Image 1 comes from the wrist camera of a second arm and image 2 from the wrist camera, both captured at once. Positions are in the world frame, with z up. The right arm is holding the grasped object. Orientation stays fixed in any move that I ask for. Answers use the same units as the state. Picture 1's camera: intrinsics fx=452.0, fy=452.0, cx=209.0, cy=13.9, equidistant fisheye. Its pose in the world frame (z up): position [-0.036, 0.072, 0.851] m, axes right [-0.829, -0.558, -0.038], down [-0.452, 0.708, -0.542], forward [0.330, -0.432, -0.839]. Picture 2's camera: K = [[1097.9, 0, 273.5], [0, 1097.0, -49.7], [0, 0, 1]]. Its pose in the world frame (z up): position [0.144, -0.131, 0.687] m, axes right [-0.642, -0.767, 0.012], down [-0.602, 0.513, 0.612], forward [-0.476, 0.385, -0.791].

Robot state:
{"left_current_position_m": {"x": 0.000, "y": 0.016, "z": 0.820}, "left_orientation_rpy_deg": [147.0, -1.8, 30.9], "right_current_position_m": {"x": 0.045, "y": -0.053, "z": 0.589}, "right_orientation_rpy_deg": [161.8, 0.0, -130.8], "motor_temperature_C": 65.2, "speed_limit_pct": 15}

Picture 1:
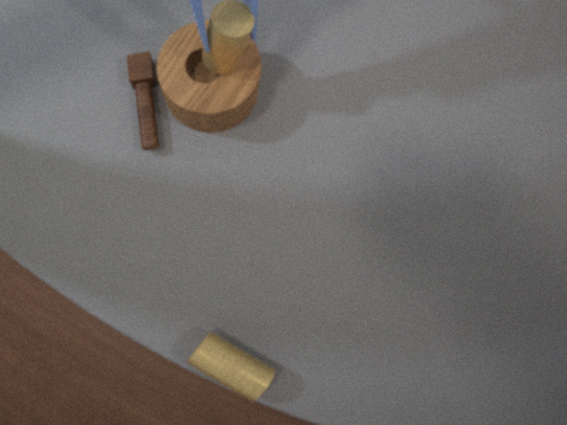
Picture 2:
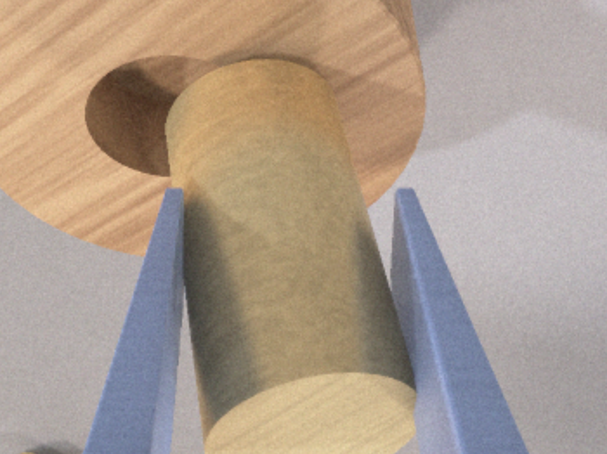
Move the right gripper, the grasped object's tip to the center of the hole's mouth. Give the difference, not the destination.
{"x": 0.007, "y": 0.011, "z": -0.002}
